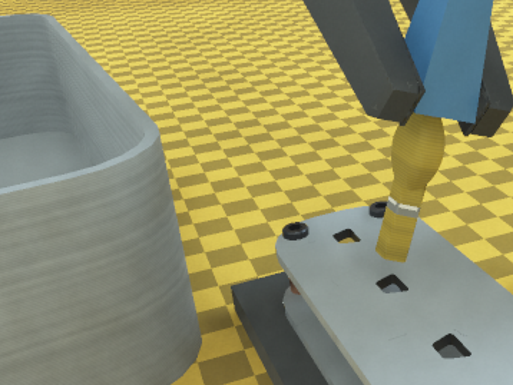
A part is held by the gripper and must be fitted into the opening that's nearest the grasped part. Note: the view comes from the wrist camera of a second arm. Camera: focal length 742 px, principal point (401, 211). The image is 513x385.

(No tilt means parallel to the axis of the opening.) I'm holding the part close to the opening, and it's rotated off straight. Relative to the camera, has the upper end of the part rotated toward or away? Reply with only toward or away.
away
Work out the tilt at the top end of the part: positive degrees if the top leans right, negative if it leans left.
+18°
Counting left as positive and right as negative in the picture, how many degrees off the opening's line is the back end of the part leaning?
-18°
